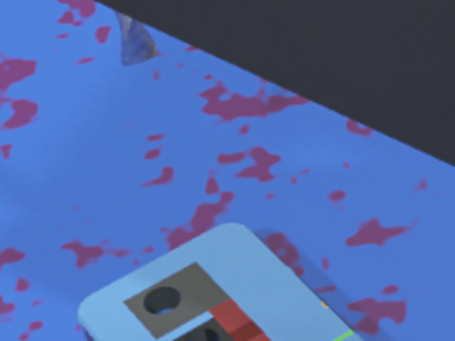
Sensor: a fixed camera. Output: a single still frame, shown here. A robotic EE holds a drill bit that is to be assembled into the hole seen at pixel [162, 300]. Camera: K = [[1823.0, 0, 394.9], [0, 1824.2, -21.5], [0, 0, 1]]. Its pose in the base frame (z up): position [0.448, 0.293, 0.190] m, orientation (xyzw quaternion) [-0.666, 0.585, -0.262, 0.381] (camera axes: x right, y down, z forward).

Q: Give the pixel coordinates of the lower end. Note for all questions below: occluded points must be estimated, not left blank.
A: [140, 58]

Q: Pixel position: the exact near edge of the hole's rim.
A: [165, 313]

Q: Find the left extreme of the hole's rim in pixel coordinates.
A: [143, 305]

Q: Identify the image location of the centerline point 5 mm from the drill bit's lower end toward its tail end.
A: [128, 25]

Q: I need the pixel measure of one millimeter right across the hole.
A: 7.5

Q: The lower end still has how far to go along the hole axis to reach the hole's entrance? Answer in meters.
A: 0.040 m

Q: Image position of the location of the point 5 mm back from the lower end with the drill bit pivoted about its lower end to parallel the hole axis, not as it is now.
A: [133, 25]

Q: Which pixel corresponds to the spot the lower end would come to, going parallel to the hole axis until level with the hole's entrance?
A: [192, 293]

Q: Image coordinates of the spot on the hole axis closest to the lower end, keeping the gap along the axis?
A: [106, 65]

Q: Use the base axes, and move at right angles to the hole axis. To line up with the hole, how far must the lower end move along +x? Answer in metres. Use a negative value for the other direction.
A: -0.002

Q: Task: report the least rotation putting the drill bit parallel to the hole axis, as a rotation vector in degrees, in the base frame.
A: [7, -1, 0]

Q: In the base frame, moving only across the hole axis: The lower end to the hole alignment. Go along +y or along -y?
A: +y

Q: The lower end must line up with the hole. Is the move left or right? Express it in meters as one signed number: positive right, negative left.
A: -0.004

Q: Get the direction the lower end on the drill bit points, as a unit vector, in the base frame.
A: [-0.02, -0.13, -0.99]
